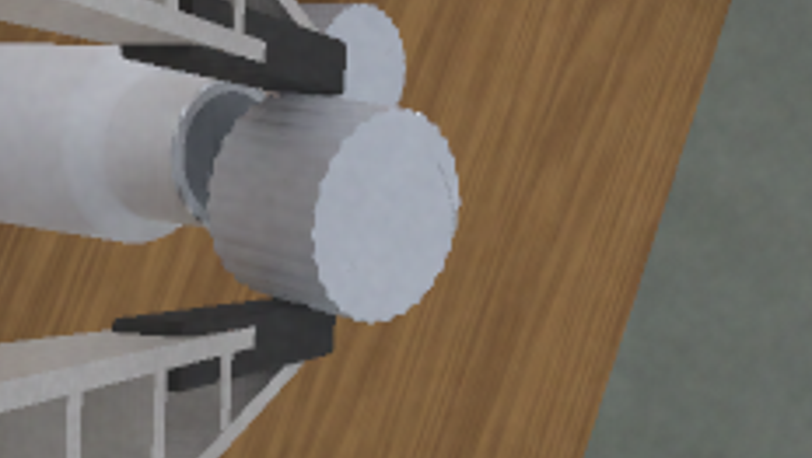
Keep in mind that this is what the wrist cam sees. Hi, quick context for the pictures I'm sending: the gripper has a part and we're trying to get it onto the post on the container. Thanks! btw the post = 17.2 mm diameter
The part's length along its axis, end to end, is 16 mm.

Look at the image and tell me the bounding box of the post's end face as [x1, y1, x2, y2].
[172, 78, 286, 230]
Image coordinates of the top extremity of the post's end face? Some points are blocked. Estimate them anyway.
(239,78)
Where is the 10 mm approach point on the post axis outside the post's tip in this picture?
(294,160)
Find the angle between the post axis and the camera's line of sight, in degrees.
42 degrees
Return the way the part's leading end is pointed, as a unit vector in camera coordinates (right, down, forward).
[-0.74, -0.21, 0.63]
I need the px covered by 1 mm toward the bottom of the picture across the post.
8.9
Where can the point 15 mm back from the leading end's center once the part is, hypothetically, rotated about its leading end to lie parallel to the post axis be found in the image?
(387,205)
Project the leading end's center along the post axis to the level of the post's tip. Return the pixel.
(229,187)
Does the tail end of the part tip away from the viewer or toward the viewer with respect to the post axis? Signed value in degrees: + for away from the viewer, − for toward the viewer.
0
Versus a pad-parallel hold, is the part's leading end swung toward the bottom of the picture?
no
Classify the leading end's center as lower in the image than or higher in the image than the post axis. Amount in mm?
lower, 4 mm
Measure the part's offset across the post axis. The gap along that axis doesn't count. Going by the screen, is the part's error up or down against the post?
The error is down on the screen.
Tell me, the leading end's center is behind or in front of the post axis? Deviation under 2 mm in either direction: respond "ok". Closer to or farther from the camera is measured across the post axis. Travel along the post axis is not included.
ok
